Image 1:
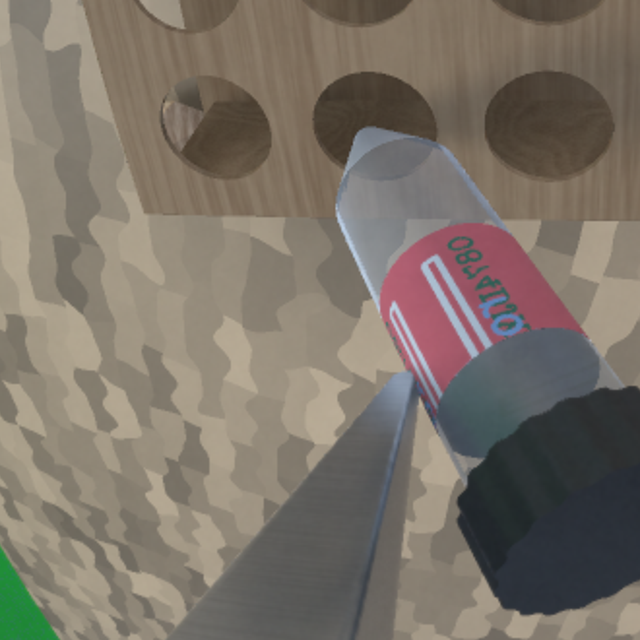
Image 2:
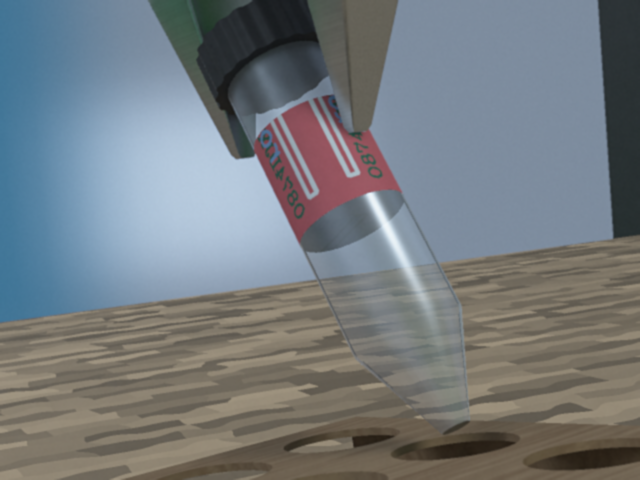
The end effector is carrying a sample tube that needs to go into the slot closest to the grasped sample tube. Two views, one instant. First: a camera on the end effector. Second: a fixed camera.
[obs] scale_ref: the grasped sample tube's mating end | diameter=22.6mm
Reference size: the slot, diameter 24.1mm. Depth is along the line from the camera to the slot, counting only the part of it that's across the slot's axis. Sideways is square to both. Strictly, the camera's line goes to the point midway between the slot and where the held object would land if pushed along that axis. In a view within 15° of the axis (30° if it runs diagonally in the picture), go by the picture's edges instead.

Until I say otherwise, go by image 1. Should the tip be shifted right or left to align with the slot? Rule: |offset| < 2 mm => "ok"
ok
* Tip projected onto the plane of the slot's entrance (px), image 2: [458, 445]

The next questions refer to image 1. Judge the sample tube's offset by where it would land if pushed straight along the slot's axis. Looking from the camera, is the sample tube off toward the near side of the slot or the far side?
Far side
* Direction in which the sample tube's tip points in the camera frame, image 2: [0.41, 0.84, -0.34]
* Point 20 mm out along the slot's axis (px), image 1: [351, 190]

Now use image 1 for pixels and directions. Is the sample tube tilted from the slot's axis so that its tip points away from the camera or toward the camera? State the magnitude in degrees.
12° away

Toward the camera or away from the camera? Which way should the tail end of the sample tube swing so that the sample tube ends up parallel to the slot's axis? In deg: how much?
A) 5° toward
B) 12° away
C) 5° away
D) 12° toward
B
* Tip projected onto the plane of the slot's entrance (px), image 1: [372, 130]
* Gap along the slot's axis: 3 mm
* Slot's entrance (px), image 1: [374, 128]
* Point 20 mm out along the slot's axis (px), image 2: [439, 338]
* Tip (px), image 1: [368, 140]
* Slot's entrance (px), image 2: [455, 445]
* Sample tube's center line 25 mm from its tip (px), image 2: [397, 310]
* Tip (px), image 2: [456, 427]
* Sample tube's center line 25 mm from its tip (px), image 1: [410, 212]
